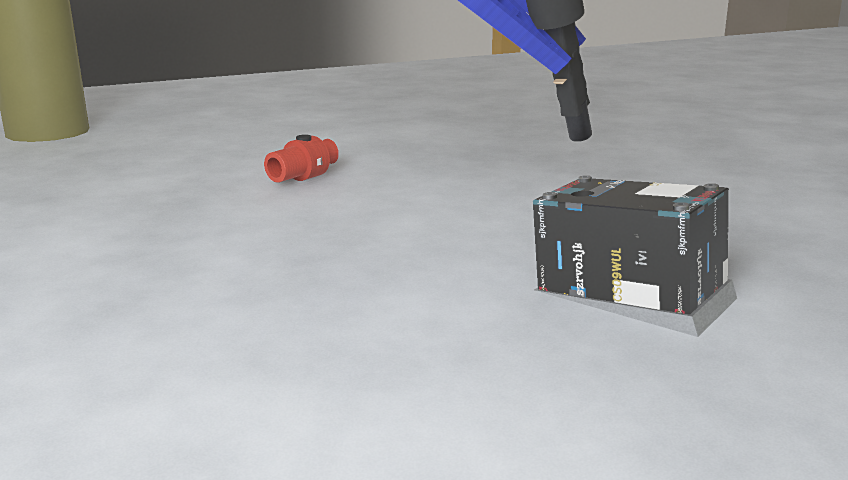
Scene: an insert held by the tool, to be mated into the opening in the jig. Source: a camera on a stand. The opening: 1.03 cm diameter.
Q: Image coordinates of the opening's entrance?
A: [582, 193]
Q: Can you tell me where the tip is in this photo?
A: [580, 135]
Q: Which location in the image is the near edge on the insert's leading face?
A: [581, 141]
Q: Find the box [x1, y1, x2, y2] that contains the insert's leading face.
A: [569, 130, 591, 141]
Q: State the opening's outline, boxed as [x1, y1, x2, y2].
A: [570, 190, 594, 196]
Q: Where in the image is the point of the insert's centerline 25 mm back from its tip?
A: [570, 84]
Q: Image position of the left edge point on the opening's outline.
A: [570, 194]
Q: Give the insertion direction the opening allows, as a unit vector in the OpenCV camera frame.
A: [0.10, 0.95, 0.28]
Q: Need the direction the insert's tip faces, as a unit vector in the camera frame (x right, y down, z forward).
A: [0.28, 0.79, 0.54]
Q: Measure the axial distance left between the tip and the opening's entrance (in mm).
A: 25.4
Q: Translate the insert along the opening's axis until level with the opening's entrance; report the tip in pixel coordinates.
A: [583, 192]
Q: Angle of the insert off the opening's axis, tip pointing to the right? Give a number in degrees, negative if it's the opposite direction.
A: 8
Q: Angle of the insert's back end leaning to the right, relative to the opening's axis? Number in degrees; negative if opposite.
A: -8
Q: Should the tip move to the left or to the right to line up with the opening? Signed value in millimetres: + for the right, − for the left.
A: -0.2
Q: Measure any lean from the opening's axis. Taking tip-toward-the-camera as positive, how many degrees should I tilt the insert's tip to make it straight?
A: 19 degrees
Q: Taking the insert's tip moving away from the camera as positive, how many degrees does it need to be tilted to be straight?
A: -19°
